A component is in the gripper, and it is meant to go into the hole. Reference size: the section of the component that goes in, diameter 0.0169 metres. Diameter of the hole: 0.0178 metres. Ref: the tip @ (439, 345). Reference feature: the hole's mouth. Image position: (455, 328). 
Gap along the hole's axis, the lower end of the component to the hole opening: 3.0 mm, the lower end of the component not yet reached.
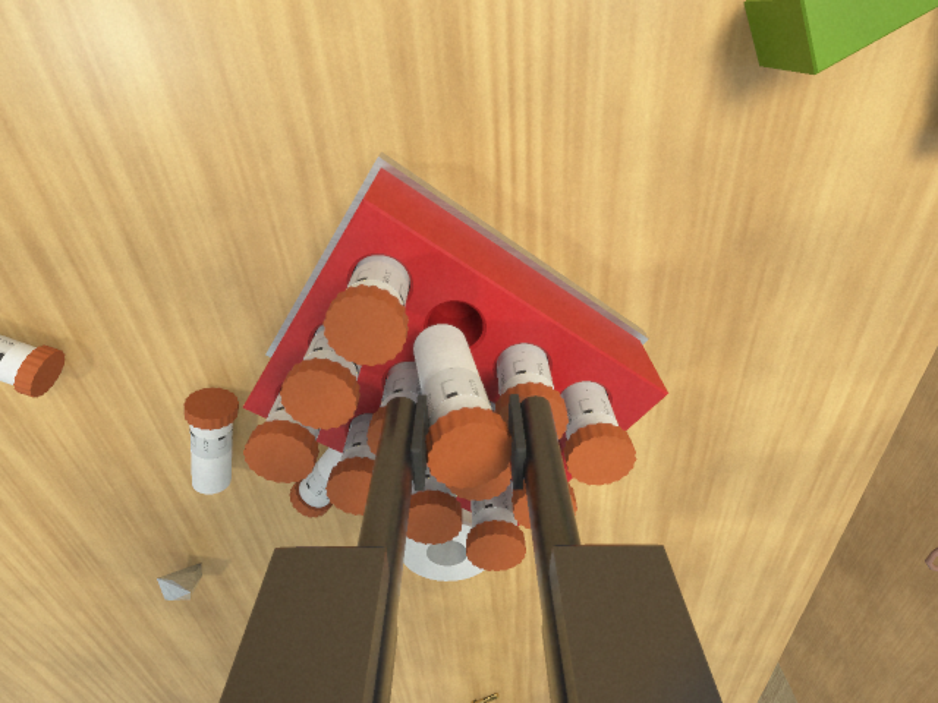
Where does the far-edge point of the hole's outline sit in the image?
(453, 351)
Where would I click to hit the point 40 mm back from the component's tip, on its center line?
(463, 429)
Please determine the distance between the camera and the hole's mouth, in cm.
16.2 cm
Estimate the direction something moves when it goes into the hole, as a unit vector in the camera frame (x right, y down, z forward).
[-0.01, -0.54, 0.84]
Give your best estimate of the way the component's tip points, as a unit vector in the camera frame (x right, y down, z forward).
[-0.20, -0.54, 0.82]
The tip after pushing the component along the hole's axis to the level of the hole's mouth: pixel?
(440, 340)
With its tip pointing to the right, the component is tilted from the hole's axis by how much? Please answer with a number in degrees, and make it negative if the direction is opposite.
-11
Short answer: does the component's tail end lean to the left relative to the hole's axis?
No
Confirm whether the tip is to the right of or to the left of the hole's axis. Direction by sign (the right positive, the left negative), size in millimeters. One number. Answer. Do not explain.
-4.5
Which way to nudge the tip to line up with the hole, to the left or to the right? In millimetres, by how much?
Right, 4.5 mm
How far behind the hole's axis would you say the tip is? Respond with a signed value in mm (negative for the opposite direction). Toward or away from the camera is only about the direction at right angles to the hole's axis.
5.0
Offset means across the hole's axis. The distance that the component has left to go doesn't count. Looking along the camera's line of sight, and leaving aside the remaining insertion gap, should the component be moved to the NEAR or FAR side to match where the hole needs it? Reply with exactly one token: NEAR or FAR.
NEAR
